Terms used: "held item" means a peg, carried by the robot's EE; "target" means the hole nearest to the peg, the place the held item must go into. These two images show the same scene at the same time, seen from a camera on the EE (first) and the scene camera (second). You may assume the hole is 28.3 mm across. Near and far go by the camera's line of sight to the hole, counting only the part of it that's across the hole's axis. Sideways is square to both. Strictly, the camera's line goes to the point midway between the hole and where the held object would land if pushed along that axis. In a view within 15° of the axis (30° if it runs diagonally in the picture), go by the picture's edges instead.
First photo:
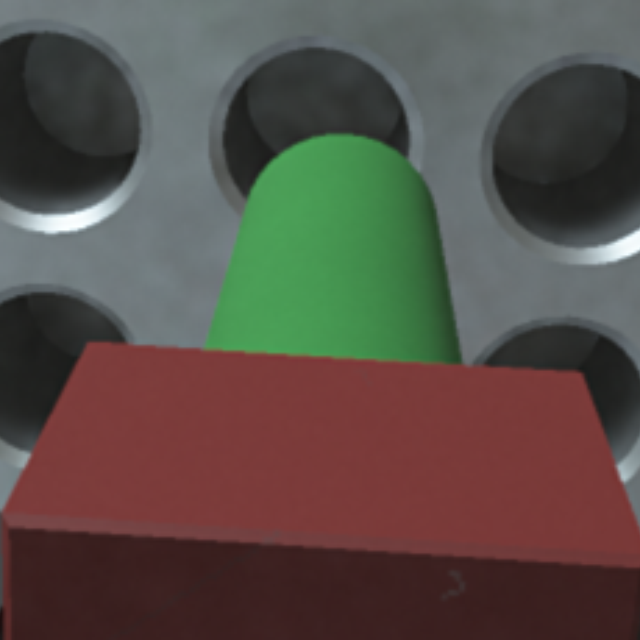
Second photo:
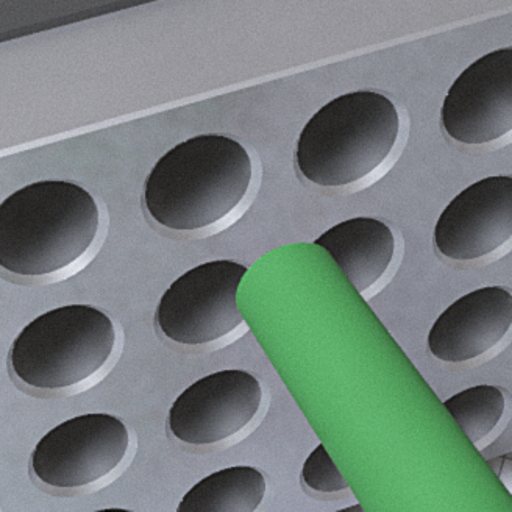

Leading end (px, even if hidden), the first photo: [340, 225]
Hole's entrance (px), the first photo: [315, 144]
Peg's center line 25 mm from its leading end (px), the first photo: [337, 292]
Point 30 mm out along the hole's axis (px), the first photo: [307, 191]
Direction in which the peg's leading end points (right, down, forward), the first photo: [0.04, -0.33, 0.94]
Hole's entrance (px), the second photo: [201, 187]
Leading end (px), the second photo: [281, 279]
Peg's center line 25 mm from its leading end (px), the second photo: [333, 354]
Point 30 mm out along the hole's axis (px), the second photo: [252, 261]
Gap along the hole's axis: 35 mm
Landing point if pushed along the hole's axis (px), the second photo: [219, 191]
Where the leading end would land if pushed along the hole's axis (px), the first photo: [345, 165]

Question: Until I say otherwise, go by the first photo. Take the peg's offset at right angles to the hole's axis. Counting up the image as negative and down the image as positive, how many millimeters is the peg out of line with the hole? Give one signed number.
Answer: +3 mm

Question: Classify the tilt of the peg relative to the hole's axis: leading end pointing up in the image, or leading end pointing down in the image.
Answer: Up

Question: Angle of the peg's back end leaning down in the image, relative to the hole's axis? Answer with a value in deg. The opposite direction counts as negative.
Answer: 2
